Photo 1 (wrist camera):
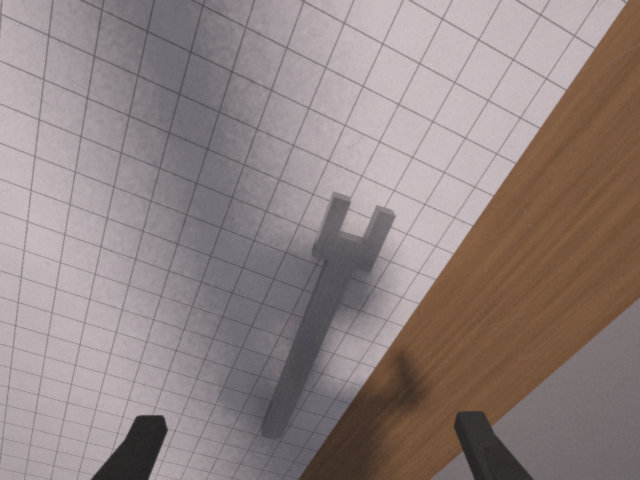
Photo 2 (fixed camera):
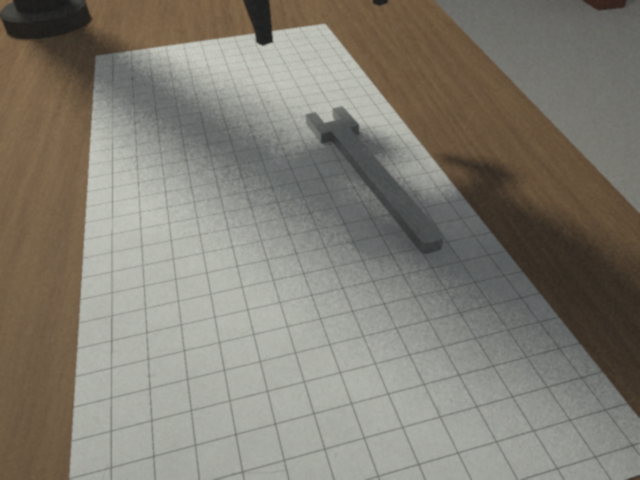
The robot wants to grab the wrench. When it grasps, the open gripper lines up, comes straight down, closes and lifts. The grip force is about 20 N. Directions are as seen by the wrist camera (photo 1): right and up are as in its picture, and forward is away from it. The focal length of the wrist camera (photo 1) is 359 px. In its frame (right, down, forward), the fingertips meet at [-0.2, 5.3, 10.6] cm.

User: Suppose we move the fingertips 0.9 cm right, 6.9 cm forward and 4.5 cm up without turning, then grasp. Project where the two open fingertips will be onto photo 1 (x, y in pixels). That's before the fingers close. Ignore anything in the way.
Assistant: [246, 257] and [420, 257]

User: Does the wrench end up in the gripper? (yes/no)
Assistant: no
